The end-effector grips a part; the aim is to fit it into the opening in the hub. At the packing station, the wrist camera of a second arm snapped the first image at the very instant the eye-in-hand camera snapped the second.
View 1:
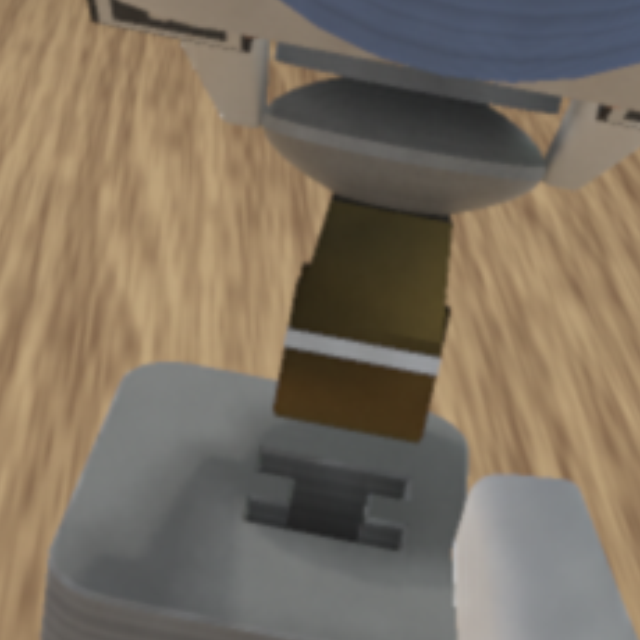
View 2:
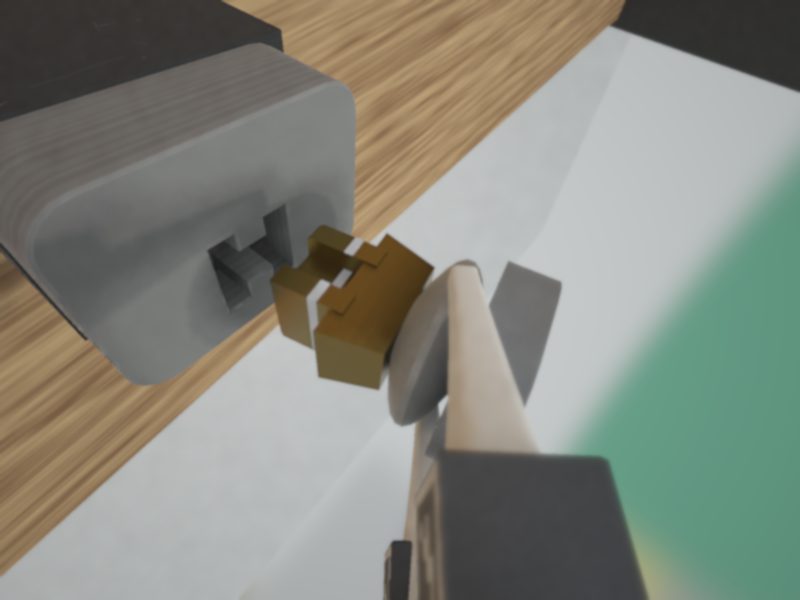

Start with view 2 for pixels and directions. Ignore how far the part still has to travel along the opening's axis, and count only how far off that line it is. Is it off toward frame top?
Yes
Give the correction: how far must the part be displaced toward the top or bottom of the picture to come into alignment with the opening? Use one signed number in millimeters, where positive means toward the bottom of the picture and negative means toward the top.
+2.1 mm
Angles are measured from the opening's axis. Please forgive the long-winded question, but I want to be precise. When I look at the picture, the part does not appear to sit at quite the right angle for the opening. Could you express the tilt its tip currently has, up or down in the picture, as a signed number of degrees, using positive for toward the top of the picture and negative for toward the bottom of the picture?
-12°
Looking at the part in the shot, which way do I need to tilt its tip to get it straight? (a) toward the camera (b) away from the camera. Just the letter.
b
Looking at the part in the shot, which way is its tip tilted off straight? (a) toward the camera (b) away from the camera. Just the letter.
a
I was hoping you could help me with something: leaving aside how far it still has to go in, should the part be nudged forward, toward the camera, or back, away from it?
forward
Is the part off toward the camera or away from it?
away
